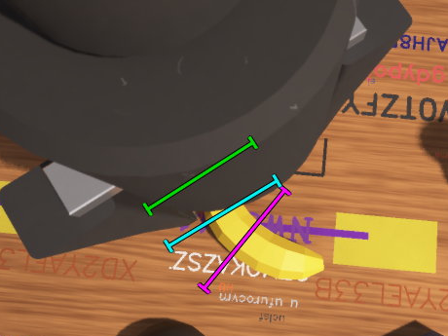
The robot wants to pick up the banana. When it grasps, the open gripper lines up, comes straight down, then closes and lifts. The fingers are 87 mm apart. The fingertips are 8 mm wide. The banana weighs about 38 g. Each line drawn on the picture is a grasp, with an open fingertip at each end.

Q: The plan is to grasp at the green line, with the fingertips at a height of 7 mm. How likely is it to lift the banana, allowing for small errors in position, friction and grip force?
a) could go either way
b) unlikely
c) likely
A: b
